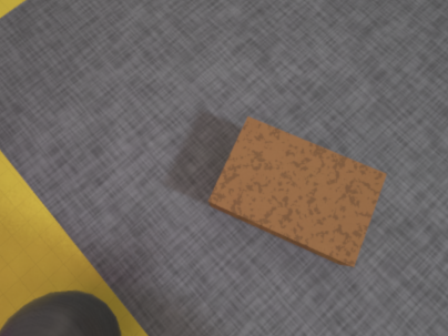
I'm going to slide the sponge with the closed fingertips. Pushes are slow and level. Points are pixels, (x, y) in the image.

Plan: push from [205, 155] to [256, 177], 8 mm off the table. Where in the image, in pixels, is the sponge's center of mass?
[293, 191]

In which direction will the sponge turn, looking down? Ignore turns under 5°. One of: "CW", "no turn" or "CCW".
no turn
